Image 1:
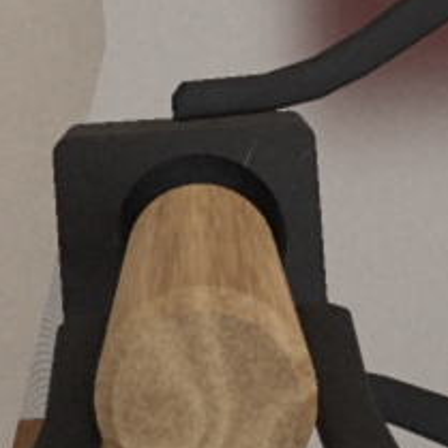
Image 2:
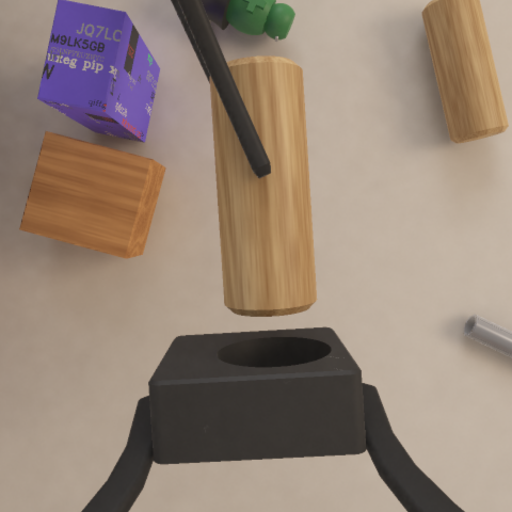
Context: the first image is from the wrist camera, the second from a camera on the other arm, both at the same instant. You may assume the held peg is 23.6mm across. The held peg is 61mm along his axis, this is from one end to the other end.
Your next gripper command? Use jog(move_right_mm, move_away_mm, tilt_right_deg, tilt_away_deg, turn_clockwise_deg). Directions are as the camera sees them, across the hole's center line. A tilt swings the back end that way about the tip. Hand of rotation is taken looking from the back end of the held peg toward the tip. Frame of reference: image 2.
jog(0.0, 0.0, 0, 0, 0)
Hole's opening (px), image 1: (200, 239)
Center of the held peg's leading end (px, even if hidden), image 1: (201, 255)
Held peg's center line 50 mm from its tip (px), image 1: (204, 365)
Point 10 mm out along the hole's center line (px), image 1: (201, 254)
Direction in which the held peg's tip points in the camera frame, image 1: [0.03, 0.02, 1.00]
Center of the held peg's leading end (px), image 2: (270, 309)
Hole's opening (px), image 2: (273, 350)
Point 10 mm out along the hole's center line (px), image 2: (271, 311)
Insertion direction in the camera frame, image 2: [0.06, 1.00, 0.02]
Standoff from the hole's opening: 0.011 m
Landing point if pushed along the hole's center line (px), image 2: (273, 350)
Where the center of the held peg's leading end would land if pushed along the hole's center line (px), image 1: (200, 239)
